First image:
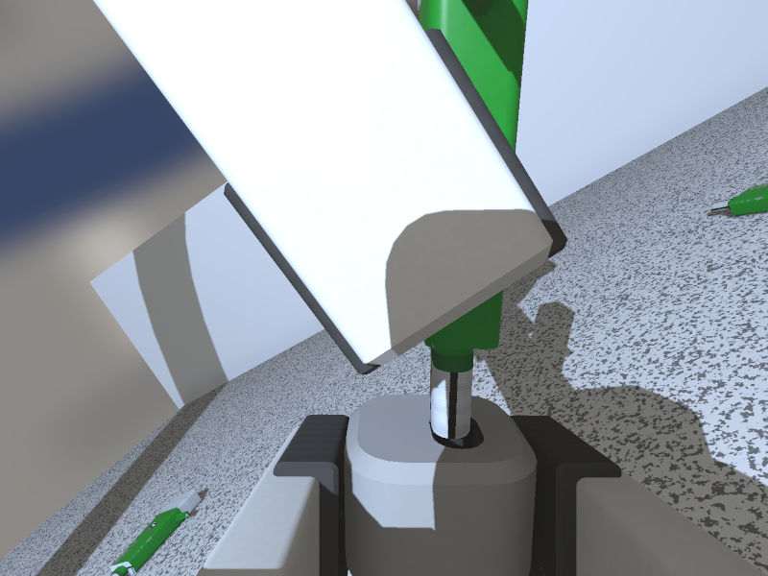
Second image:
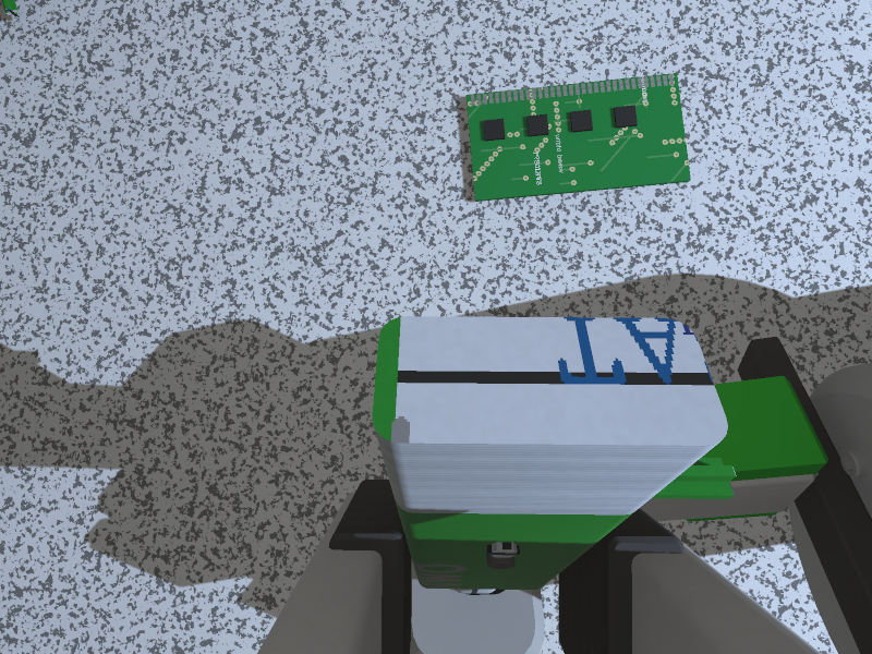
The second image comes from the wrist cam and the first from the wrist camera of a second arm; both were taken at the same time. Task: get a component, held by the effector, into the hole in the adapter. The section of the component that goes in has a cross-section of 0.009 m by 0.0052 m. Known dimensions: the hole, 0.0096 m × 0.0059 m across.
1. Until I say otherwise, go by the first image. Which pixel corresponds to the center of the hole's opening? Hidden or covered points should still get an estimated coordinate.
[455, 429]
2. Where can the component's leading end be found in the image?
[448, 422]
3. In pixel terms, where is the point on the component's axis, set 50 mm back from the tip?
[463, 30]
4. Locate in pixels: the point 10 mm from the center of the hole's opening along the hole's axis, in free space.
[457, 359]
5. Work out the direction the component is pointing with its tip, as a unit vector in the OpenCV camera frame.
[0.00, 0.97, 0.23]
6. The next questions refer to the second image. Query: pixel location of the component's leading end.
[474, 577]
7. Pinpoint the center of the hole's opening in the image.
[481, 573]
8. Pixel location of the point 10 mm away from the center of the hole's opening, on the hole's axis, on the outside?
[482, 560]
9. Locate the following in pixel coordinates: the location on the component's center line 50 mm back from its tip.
[508, 475]
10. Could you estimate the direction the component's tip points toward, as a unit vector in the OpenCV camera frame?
[0.00, 0.59, 0.81]
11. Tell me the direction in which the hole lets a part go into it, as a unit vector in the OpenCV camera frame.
[0.07, 0.59, 0.80]
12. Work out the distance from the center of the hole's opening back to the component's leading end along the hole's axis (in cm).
0.0 cm
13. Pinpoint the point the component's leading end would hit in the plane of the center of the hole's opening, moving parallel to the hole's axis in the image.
[474, 578]
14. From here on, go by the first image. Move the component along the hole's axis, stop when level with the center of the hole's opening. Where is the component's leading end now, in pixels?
[448, 424]
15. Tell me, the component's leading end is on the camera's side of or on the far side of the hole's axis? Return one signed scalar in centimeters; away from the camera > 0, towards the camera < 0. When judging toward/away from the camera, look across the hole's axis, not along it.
0.1
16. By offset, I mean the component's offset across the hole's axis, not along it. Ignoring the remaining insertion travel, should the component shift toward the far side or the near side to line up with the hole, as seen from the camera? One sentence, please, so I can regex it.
It should shift toward the near side.
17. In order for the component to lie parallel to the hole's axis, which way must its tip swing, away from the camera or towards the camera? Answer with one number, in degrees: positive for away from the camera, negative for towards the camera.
-3.8
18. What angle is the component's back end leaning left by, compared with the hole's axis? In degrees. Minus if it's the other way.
-0.6
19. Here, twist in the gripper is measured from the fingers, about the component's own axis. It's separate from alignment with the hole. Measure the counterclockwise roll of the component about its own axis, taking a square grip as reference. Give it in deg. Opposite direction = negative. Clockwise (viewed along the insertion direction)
0.0
